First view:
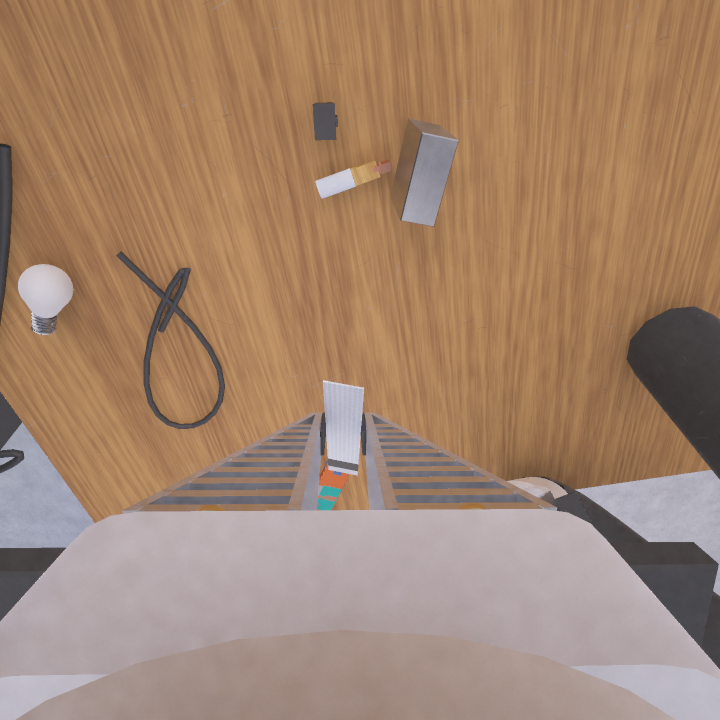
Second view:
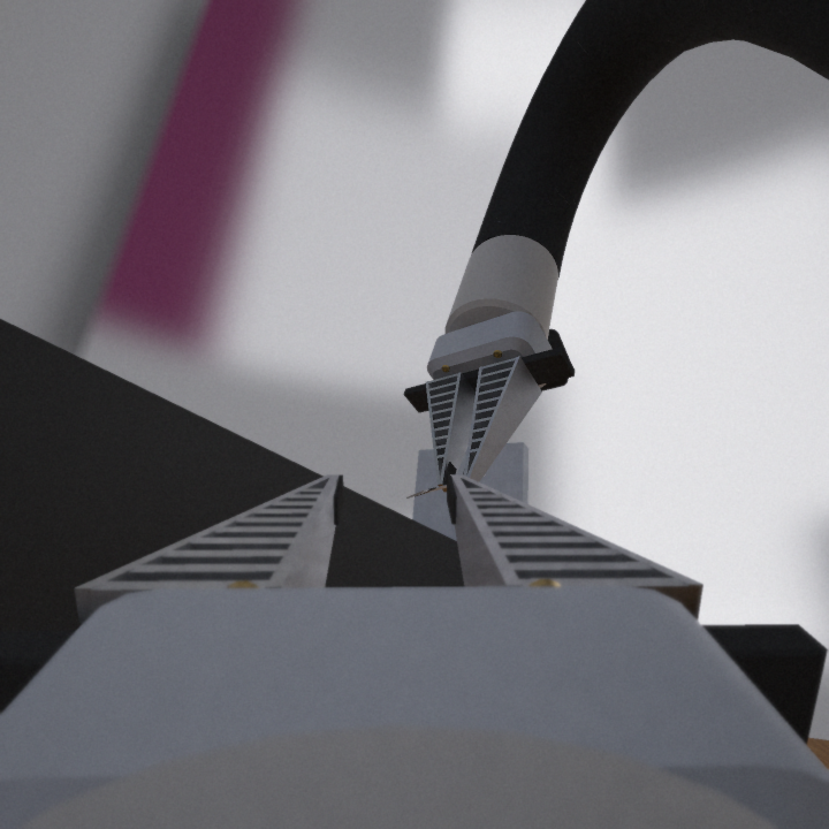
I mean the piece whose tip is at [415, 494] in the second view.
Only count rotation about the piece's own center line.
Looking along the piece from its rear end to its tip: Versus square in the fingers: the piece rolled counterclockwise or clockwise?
clockwise
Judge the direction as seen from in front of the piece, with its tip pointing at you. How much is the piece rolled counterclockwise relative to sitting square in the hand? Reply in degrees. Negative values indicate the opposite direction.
+12
